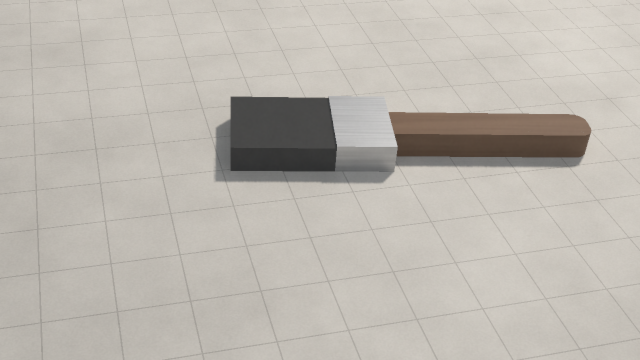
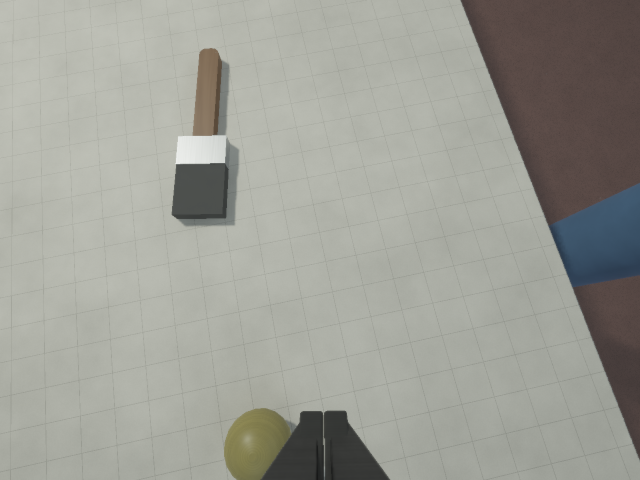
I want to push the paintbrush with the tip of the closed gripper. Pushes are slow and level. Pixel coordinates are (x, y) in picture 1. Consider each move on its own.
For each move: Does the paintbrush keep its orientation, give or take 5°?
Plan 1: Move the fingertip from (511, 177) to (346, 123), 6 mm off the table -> Yes
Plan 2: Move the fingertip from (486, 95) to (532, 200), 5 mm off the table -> No
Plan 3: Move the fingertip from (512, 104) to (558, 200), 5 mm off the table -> No
